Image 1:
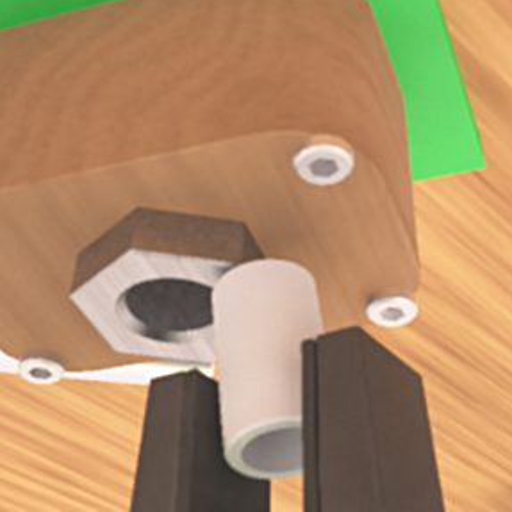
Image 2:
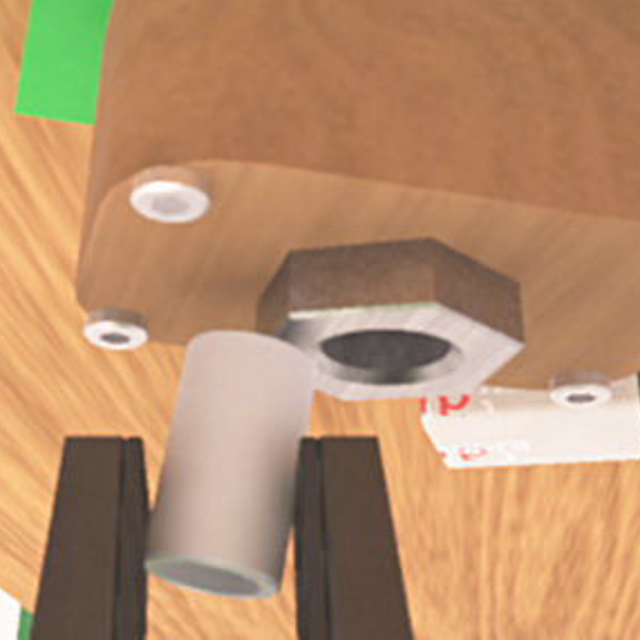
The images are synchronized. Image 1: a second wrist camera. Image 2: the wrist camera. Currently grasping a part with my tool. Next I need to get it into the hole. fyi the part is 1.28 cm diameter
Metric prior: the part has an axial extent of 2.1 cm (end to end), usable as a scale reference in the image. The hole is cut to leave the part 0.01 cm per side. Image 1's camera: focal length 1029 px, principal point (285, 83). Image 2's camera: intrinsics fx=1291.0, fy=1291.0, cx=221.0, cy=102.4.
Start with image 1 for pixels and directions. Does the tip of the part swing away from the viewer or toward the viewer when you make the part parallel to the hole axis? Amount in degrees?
Toward, 3.6°
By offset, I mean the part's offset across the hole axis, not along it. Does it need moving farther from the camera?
Yes.
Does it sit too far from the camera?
No.
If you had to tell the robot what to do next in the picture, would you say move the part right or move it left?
I'd say move it left.
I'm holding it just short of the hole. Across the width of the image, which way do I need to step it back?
To the left.
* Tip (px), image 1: (264, 292)
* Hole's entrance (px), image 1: (174, 312)
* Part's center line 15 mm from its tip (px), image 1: (277, 400)
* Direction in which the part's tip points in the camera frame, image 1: [-0.12, -0.66, 0.74]
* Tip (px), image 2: (251, 359)
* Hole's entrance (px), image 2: (385, 358)
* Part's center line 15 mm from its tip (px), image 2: (222, 511)
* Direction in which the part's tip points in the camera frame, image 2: [0.19, -0.82, 0.54]
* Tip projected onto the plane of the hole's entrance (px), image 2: (252, 349)
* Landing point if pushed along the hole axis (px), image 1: (264, 285)
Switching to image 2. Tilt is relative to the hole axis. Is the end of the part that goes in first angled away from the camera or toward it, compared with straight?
away
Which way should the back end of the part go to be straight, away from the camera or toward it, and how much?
Away from the camera, 1.9 degrees.
